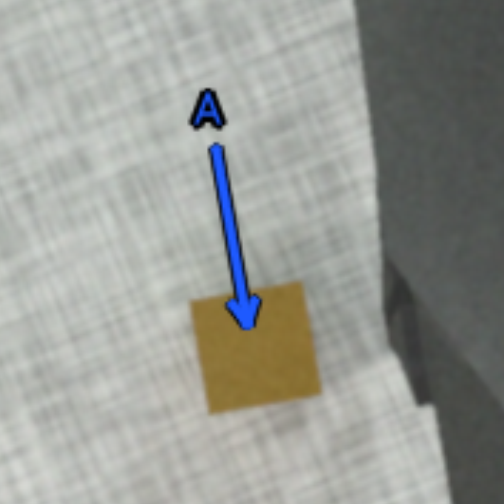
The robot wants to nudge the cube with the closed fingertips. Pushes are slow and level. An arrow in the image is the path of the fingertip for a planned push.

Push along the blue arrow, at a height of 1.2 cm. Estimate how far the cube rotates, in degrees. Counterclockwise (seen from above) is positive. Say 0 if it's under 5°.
0
